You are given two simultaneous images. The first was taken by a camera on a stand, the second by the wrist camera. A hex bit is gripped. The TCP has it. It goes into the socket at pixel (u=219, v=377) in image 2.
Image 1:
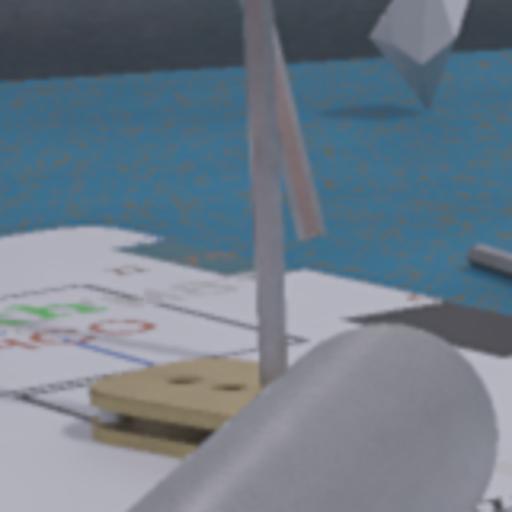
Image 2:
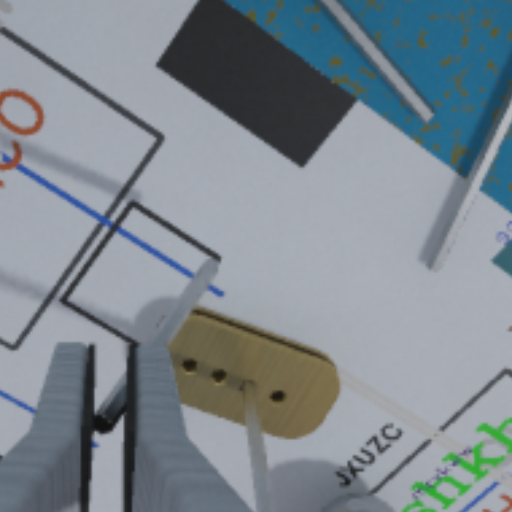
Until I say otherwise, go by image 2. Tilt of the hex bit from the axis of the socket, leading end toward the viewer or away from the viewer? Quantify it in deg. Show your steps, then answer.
Leading end at (211, 265)
50 mm back along its center line: (156, 346)
If it were straight, that would be at (222, 377)
The difference has a component of 31.4 px toward the viewer
At about 4.31 px/mm, that's 31.4 / 4.31 = 7.3 mm
Its rear end leans asin(7.3 / 50) = 8° that way, so its leading end points away from the viewer
So: 8° away
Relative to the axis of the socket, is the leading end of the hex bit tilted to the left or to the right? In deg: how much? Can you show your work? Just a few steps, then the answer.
Leading end at (211, 265)
50 mm back along its center line: (156, 346)
If it were straight, that would be at (222, 377)
The difference has a component of 63.1 px to the left
At about 5.08 px/mm, that's 63.1 / 5.08 = 12.4 mm
Its rear end leans asin(12.4 / 50) = 14° that way, so its leading end points to the right
So: 14° right
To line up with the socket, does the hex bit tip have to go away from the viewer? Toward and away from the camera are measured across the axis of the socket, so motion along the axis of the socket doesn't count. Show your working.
Image 2: leading end at (211, 265), socket at (219, 377)
Image 1: leading end at (312, 237), socket at (228, 387)
Let g be the gap along the axis, d the offset away from image 2's camera, and s the offset to the right in image 2
s ≈ 0.8 mm
In image 2 it looks -27.1 mm out along the axis: 0.54 g + 0.84 d = -27.1
In image 1 it looks 21.1 mm out along the axis: 0.98 g - 0.19 d - 0.06 s = 21.1
Solving: g = 13.6 mm, d = -41.0 mm
So: yes
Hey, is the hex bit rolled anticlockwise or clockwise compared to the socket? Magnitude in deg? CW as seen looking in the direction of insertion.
Can't tell exactly from this view: probably between 5° anticlockwise and 56° anticlockwise. A closer look or another angle would help.
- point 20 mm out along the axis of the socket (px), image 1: (221, 242)
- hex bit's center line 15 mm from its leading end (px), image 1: (287, 137)
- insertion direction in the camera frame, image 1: [0.07, 0.96, 0.27]
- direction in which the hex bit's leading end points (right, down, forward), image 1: [0.24, 0.97, 0.04]
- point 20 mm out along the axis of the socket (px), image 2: (223, 418)
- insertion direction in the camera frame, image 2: [0.05, -0.57, 0.82]
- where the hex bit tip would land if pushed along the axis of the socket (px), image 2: (209, 242)
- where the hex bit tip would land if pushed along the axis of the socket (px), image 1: (316, 328)
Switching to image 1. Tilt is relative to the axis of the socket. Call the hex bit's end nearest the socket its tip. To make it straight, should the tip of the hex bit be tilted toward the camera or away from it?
The tip should be tilted 12° away from the camera.
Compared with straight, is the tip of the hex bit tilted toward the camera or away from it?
The tip is tilted 12° toward the camera.
